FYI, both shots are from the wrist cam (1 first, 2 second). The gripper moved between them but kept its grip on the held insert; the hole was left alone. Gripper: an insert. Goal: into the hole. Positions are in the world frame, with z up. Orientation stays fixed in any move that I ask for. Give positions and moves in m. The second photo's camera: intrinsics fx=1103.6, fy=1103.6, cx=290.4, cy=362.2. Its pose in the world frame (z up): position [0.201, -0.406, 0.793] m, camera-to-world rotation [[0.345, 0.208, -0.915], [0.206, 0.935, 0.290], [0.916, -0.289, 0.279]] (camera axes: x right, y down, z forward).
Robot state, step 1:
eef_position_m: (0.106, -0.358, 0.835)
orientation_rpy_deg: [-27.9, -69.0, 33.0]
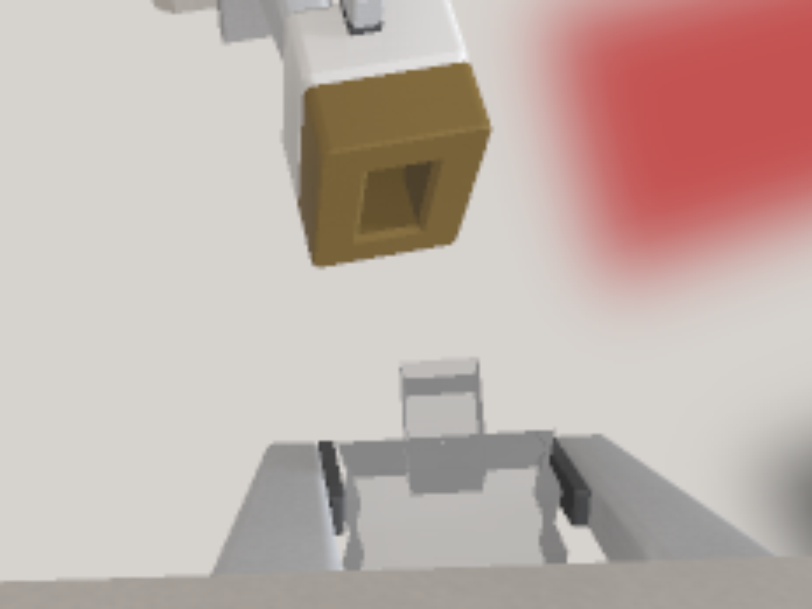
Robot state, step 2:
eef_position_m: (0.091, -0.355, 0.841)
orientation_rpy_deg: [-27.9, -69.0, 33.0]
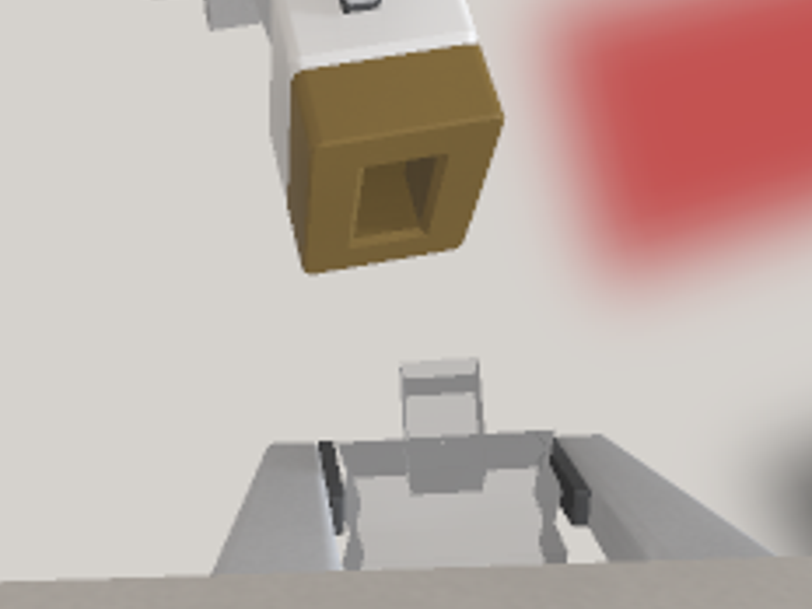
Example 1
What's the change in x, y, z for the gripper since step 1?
(-0.015, 0.003, 0.006)
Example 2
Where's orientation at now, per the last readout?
[-27.9, -69.0, 33.0]
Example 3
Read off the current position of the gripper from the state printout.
(0.091, -0.355, 0.841)
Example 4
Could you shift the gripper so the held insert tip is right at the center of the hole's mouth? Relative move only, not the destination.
(-0.012, -0.019, 0.004)
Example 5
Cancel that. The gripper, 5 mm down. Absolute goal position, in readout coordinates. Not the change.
(0.091, -0.355, 0.836)
